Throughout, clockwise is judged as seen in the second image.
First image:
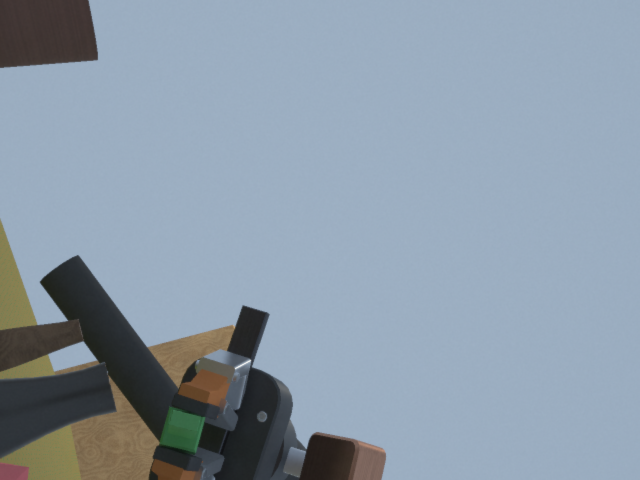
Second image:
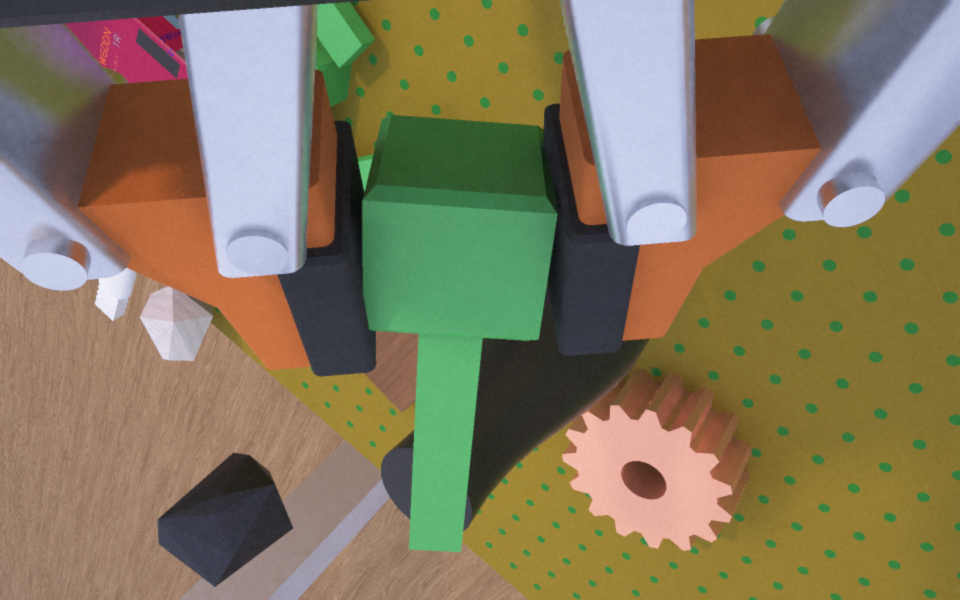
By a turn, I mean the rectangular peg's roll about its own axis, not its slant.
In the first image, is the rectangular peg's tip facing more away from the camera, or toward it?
Toward
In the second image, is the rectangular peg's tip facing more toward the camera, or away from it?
Away
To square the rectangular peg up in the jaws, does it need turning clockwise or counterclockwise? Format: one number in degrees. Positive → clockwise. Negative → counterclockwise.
-4.0
